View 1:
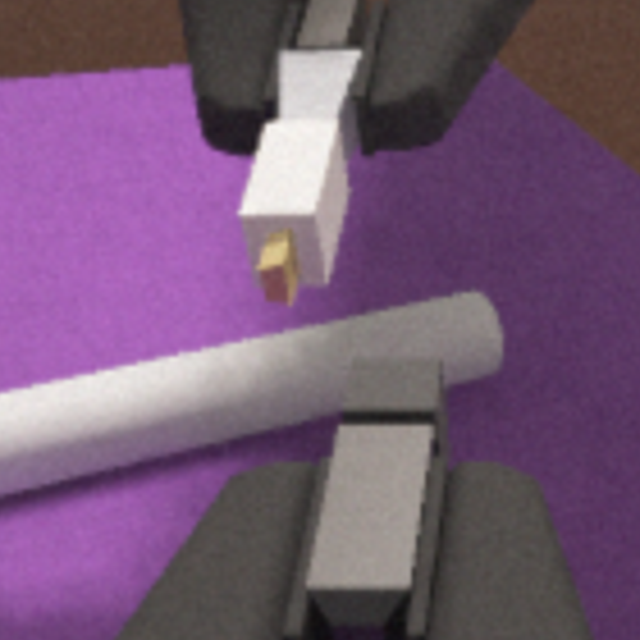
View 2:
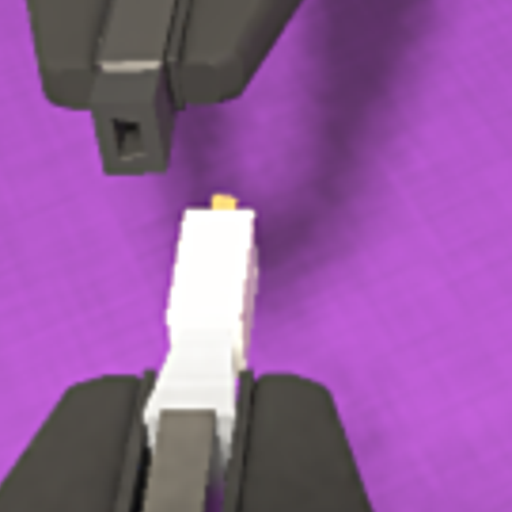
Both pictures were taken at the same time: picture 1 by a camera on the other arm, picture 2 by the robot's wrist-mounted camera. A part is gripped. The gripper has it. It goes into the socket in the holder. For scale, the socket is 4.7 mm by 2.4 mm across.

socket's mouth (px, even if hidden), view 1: (402, 406)
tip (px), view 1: (274, 284)
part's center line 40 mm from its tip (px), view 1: (342, 31)
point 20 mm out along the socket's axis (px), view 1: (428, 246)
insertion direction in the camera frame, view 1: [0.00, 0.60, -0.80]
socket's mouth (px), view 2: (128, 139)
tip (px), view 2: (227, 211)
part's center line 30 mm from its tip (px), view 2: (193, 452)
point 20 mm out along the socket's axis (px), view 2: (98, 271)
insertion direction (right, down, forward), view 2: [-0.03, -0.64, 0.77]
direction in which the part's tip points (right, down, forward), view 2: [-0.03, -0.64, 0.77]
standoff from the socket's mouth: 13 mm
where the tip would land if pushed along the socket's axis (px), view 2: (238, 126)
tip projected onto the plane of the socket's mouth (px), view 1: (245, 396)
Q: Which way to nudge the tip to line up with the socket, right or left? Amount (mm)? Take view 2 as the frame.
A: left, 10 mm
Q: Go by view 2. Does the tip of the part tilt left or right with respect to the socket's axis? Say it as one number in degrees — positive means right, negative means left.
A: 0
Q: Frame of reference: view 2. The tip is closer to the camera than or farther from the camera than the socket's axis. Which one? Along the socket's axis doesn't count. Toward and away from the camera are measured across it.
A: closer
